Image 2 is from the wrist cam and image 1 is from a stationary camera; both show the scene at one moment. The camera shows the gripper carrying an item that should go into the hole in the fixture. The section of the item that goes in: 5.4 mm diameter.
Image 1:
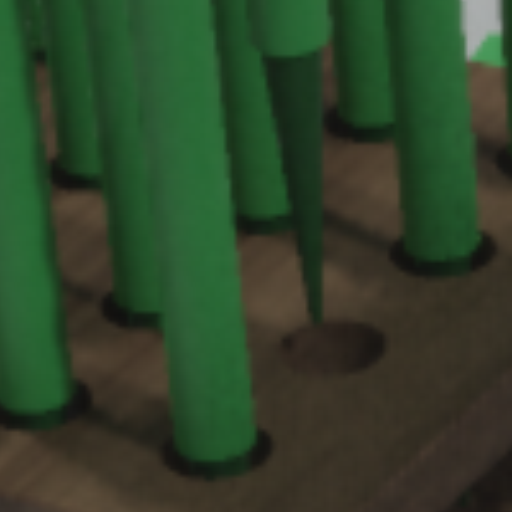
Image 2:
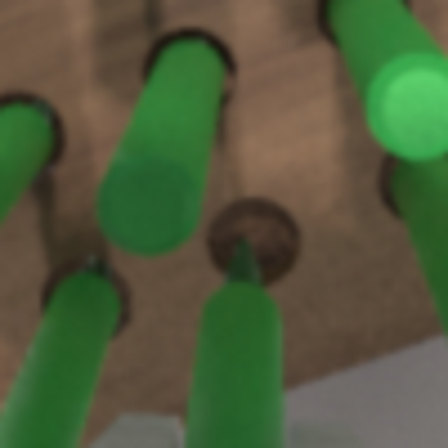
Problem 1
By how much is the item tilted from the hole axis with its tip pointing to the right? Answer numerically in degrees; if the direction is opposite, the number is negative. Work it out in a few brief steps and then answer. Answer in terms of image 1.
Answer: Tip at (316, 321)
30 mm back along its center line: (288, 22)
If it were straight, that would be at (287, 21)
The difference has a component of 0.6 px to the right
At about 11.51 px/mm, that's 0.6 / 11.51 = 0.1 mm
Its back end leans asin(0.1 / 30) = 0° that way
Answer: 0
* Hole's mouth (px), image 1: (332, 348)
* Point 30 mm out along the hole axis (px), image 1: (304, 50)
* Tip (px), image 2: (244, 242)
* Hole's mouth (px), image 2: (254, 242)
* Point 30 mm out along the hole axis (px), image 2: (252, 323)
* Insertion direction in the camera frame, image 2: [0.00, -0.17, 0.98]
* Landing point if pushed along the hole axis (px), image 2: (244, 235)
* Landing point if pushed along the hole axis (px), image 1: (318, 349)
